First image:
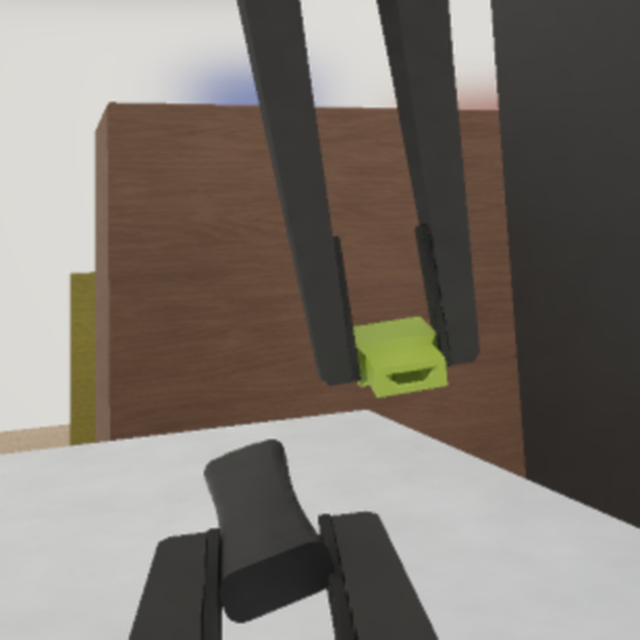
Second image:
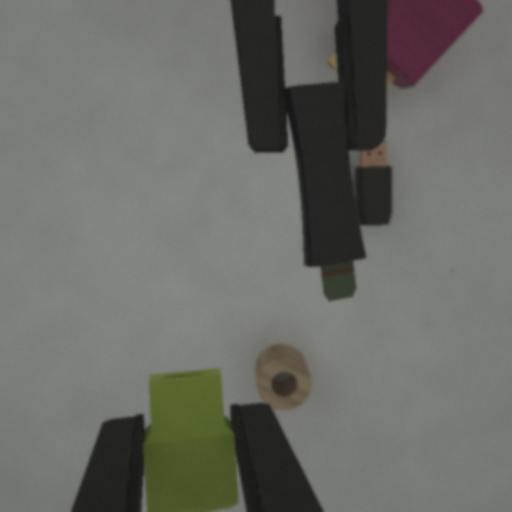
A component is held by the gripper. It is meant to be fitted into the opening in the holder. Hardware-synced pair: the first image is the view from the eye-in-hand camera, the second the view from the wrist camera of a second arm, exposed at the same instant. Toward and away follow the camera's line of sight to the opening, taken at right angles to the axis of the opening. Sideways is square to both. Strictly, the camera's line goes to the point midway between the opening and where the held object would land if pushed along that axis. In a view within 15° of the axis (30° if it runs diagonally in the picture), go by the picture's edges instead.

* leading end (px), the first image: (241, 450)
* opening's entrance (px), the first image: (411, 377)
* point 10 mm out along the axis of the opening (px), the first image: (425, 397)
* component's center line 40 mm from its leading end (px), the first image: (273, 564)
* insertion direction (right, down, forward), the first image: [-0.16, -0.06, 0.99]
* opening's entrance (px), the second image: (185, 374)
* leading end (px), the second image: (339, 298)
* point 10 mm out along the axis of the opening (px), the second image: (181, 321)
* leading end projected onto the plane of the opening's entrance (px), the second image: (344, 354)
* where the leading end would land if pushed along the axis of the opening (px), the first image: (238, 423)

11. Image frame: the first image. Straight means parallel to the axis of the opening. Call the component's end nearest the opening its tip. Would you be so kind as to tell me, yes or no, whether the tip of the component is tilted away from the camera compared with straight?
Yes

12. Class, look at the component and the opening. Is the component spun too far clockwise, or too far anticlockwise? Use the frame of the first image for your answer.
anticlockwise

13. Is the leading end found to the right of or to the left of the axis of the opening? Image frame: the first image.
left

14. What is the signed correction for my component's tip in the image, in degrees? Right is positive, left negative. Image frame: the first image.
5°

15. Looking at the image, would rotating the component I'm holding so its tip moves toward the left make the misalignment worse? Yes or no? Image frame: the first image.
Yes
